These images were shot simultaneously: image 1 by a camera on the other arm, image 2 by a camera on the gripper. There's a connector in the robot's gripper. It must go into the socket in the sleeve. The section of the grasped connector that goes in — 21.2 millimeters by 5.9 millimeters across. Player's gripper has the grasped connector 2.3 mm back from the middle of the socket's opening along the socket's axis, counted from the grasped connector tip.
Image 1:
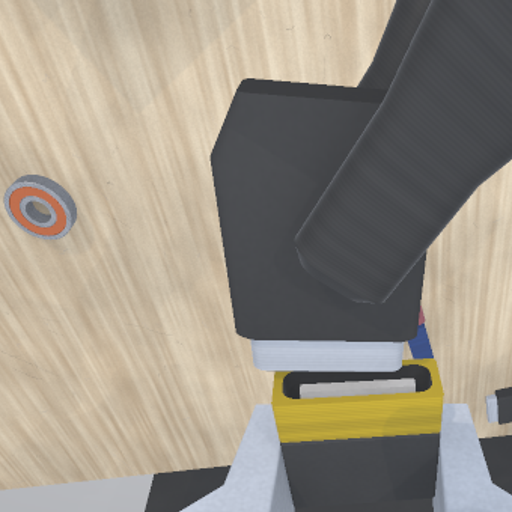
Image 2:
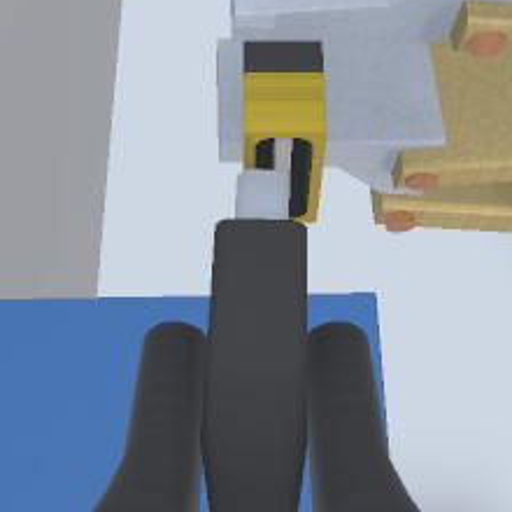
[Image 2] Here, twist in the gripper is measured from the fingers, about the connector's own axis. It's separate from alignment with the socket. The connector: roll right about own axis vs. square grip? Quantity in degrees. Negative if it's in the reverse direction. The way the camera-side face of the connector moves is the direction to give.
0
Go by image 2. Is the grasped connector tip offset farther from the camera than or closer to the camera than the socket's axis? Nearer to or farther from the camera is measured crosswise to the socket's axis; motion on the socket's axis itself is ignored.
farther
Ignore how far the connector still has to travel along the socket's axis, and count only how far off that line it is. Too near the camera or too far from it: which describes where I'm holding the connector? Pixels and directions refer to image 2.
Too far from it.
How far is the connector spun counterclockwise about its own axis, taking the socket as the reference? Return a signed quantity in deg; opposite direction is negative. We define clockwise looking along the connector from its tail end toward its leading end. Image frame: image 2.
0
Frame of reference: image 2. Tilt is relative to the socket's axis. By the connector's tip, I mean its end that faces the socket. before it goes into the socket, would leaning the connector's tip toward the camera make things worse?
no
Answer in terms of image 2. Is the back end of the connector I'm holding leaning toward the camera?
Yes.
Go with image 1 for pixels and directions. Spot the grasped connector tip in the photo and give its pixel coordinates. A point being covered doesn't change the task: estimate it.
x=329, y=360
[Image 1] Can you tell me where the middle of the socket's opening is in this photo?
x=357, y=381
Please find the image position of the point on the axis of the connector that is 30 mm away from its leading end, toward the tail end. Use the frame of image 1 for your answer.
x=326, y=131
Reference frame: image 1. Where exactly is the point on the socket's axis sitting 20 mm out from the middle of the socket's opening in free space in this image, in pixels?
x=349, y=251
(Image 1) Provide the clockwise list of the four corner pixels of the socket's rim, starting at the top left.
x=283, y=371, x=428, y=363, x=434, y=391, x=281, y=399
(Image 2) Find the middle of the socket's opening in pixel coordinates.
x=282, y=181
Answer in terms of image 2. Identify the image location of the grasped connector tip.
x=262, y=213
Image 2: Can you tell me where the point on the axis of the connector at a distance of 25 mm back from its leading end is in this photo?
x=254, y=444
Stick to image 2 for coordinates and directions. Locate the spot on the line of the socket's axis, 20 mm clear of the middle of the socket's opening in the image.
x=285, y=363
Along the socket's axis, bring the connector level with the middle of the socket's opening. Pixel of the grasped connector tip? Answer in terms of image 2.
x=262, y=195
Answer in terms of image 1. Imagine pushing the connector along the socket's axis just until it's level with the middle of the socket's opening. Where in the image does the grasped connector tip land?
x=330, y=372
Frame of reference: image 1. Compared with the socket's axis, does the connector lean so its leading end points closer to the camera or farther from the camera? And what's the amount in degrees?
closer, 2°
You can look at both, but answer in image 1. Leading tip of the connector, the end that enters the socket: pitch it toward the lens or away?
Away
